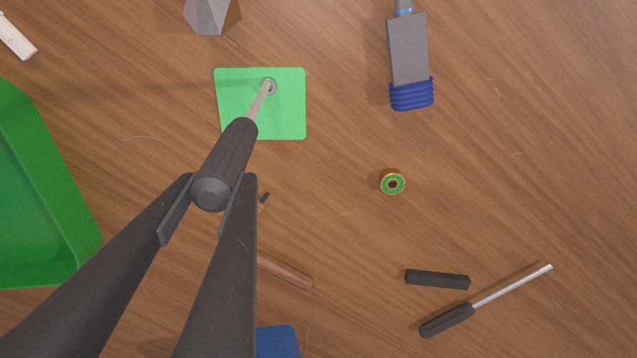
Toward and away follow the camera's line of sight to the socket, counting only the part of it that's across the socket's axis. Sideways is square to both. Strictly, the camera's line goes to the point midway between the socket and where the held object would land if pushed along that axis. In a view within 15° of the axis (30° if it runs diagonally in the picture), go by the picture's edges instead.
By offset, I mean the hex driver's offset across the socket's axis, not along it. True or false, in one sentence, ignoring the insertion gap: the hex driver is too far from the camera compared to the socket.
False, it is not too far from the camera.

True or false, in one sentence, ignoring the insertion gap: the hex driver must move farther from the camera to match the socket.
True, it must move farther from the camera.

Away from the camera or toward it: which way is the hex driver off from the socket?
toward

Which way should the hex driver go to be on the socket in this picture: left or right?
right
